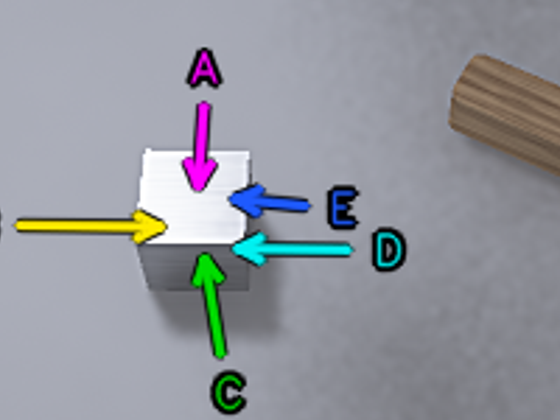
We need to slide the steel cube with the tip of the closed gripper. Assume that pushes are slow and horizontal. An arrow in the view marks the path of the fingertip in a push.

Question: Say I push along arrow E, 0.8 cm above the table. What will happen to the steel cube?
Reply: It slides, and turns counterclockwise by about 25° (seen from above).

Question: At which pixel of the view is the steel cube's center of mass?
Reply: (198, 221)

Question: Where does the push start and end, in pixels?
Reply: From (305, 205) to (235, 199)
